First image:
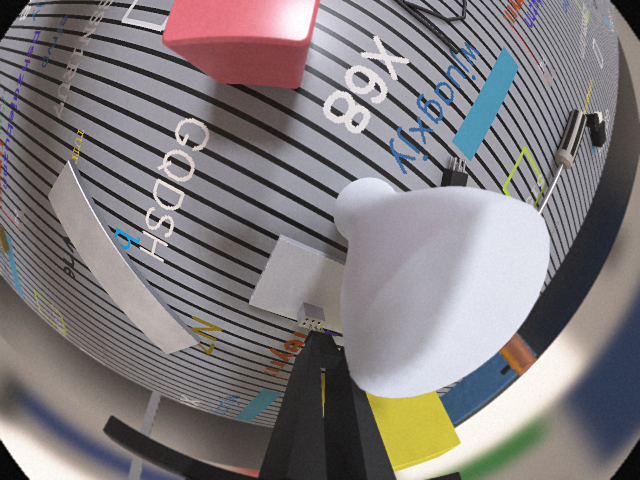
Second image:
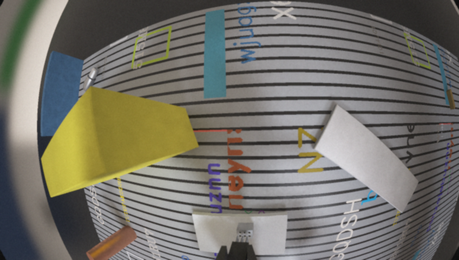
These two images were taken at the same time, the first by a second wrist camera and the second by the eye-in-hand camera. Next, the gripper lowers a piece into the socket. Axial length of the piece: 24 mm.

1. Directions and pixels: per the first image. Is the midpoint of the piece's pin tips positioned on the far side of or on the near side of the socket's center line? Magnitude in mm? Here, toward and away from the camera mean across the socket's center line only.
far side, 0.4 mm

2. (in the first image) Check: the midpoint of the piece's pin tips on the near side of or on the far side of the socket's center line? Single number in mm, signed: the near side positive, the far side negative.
-0.4

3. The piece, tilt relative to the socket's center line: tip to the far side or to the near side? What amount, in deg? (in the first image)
far side, 7.3 degrees

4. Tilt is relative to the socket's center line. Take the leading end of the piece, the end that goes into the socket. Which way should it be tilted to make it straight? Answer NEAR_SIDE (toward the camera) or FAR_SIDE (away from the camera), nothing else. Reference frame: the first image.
NEAR_SIDE

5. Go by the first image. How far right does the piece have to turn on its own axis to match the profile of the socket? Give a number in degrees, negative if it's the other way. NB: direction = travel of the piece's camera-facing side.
0.2

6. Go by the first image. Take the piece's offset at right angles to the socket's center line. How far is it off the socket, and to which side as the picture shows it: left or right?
0.9 mm to the right

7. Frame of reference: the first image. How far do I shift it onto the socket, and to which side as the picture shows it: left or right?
0.9 mm to the left

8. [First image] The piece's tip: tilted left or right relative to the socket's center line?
left

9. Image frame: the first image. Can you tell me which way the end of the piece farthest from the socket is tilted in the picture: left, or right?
Right
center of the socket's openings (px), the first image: (311, 323)
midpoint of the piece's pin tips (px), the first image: (314, 329)
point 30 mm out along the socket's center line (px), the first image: (318, 370)
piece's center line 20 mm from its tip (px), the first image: (324, 355)
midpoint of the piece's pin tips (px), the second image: (242, 238)
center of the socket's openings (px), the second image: (244, 234)
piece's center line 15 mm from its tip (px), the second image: (238, 253)
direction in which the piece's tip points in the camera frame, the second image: [0.23, -0.19, 0.95]
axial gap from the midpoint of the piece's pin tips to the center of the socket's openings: 4.4 mm
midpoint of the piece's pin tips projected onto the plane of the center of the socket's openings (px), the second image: (243, 234)
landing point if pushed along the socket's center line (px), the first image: (313, 323)
